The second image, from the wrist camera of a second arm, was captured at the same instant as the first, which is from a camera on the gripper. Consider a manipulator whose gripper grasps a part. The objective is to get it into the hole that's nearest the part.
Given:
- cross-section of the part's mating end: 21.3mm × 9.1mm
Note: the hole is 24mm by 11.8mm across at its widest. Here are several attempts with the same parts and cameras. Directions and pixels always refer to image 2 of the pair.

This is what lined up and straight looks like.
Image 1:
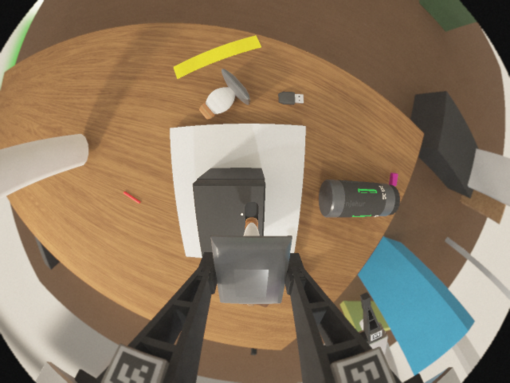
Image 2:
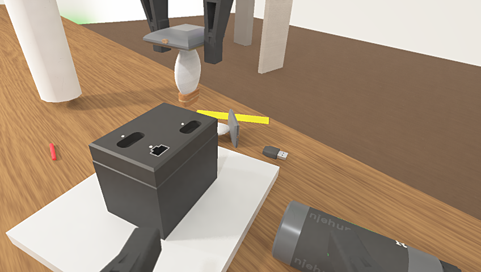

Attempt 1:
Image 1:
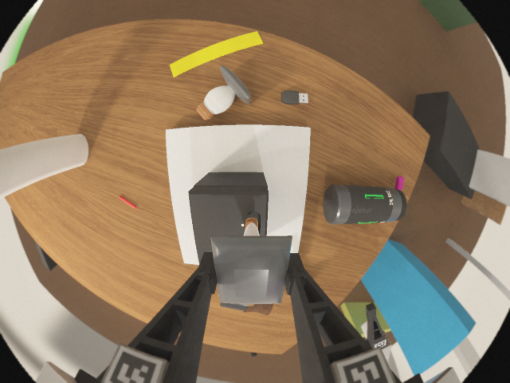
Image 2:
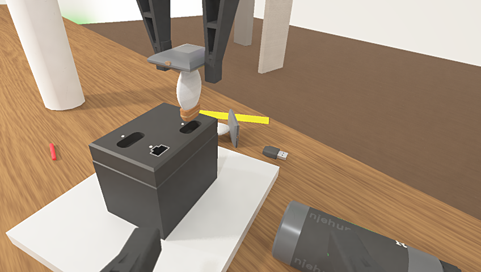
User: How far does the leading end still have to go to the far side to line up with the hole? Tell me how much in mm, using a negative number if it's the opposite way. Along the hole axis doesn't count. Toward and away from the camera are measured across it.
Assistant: -2.8
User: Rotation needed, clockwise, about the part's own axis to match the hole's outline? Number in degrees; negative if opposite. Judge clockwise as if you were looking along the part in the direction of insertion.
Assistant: 0
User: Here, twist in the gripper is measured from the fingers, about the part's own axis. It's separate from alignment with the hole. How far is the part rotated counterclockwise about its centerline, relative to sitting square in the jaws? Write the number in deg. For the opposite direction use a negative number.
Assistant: 0
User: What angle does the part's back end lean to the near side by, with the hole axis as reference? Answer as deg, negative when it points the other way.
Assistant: 0
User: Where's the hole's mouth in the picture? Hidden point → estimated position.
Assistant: [190, 126]
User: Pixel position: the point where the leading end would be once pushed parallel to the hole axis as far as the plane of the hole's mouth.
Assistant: [191, 125]
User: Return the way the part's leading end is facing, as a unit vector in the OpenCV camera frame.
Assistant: [-0.06, 0.84, 0.54]

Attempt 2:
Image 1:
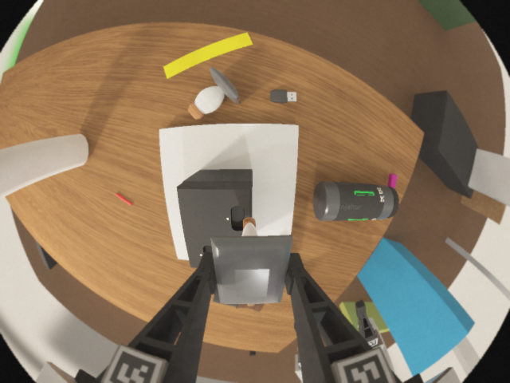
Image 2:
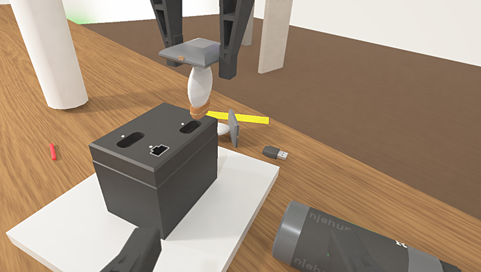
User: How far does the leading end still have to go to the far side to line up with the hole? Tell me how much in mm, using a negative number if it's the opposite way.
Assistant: 5.3
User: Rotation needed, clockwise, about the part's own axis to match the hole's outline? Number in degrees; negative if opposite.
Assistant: 0
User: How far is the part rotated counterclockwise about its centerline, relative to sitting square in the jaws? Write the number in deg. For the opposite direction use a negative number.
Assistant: 0
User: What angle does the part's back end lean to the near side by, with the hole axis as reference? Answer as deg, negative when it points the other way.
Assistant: 1
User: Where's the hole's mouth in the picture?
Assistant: [190, 126]
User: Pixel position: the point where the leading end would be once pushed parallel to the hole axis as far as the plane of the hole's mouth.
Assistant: [200, 129]
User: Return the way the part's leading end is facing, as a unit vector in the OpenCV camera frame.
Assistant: [-0.10, 0.83, 0.55]
